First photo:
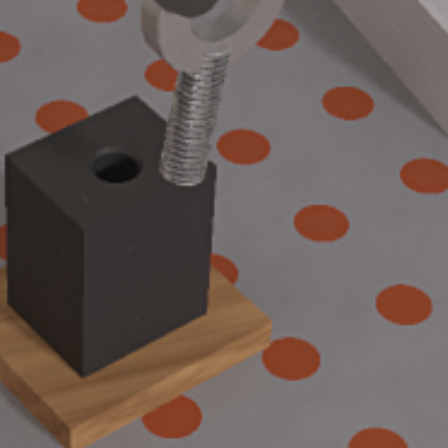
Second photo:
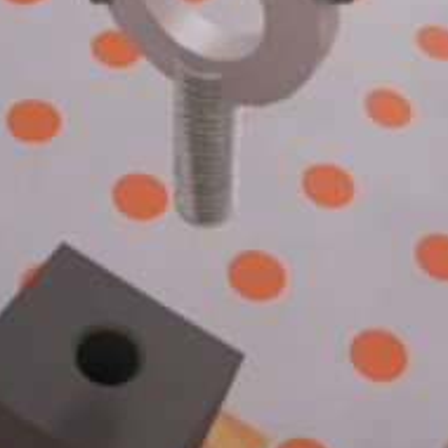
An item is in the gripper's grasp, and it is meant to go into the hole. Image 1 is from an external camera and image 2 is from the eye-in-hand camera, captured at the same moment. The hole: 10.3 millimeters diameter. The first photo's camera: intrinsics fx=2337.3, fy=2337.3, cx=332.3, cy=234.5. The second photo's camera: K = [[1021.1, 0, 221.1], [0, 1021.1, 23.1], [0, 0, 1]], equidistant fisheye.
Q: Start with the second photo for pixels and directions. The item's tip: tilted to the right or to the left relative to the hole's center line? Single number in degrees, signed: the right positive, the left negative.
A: 9
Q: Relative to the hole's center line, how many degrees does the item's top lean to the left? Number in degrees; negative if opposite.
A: 9
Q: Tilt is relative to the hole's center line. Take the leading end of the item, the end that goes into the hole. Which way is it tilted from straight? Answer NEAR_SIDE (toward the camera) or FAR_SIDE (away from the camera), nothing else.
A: NEAR_SIDE
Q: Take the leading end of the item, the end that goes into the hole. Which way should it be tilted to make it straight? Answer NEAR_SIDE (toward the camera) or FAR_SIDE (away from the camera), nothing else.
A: FAR_SIDE
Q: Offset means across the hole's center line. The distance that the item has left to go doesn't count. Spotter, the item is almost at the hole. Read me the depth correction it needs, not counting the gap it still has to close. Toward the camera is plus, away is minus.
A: +22.3 mm
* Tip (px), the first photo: [181, 172]
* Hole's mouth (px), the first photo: [115, 164]
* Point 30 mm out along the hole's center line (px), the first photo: [118, 59]
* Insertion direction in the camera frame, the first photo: [-0.08, 0.73, 0.68]
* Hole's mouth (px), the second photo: [107, 355]
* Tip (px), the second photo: [205, 205]
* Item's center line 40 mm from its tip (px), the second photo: [211, 14]
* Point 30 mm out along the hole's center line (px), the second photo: [127, 260]
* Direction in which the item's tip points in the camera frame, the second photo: [-0.03, 0.75, 0.66]
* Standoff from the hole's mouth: 15.7 mm
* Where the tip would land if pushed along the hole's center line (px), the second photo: [189, 256]
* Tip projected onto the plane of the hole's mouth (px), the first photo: [179, 226]
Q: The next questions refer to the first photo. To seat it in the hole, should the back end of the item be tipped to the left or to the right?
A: left
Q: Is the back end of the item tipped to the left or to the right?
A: right
